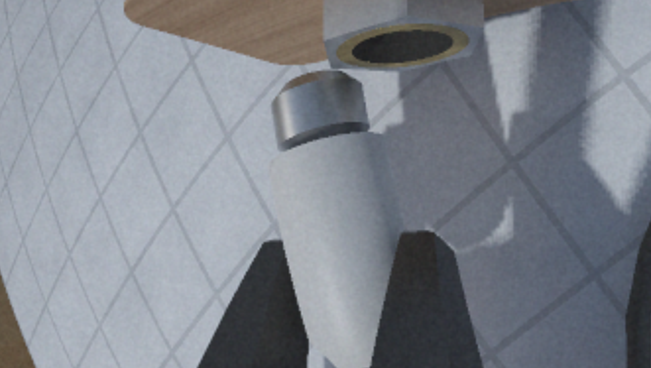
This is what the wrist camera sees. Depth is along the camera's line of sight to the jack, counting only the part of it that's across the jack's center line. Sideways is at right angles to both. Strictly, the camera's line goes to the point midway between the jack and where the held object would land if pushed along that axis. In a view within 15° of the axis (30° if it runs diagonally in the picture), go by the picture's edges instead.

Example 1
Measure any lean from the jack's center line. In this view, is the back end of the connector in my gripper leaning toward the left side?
No
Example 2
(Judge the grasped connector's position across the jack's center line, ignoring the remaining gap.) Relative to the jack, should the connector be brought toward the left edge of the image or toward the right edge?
It should be brought toward the right edge.
